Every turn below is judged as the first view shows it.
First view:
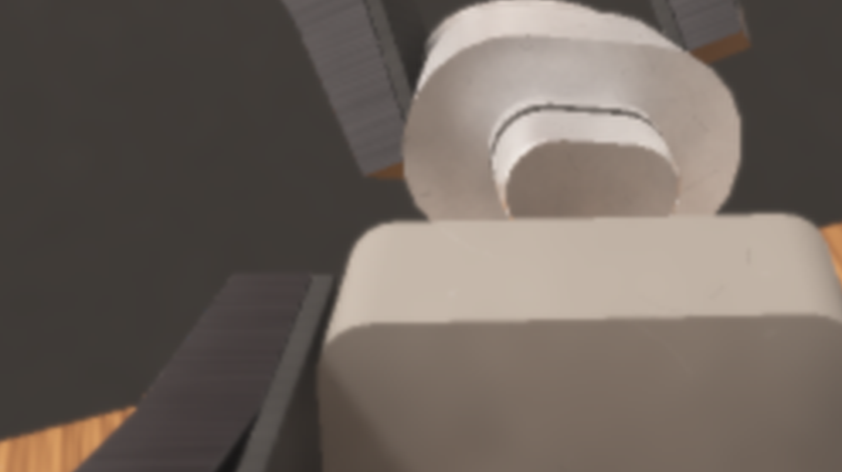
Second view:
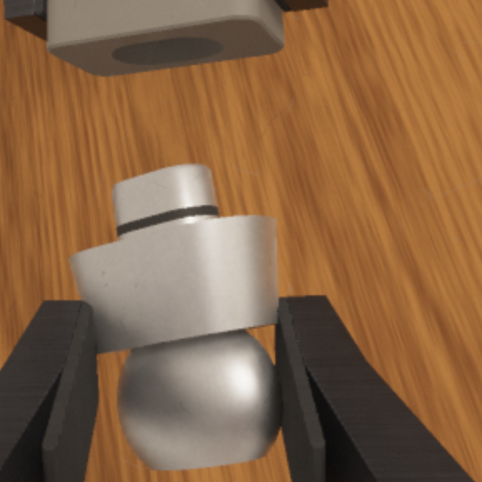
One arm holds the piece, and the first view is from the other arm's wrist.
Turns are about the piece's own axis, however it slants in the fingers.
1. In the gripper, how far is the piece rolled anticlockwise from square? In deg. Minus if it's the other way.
-30

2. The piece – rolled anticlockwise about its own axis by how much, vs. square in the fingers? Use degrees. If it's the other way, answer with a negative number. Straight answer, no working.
-30
